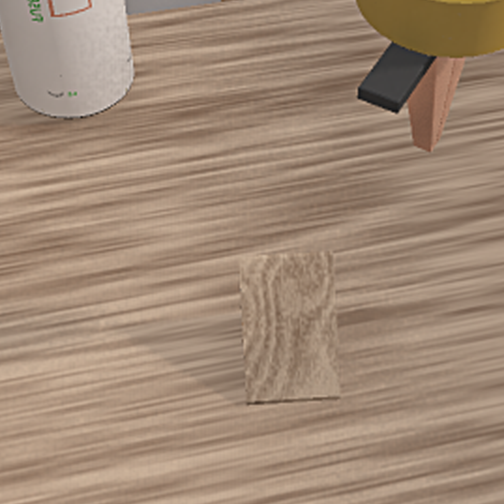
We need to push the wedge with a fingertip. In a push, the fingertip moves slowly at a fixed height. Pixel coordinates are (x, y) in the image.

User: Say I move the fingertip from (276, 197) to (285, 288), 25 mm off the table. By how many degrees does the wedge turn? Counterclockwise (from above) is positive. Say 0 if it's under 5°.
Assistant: 0
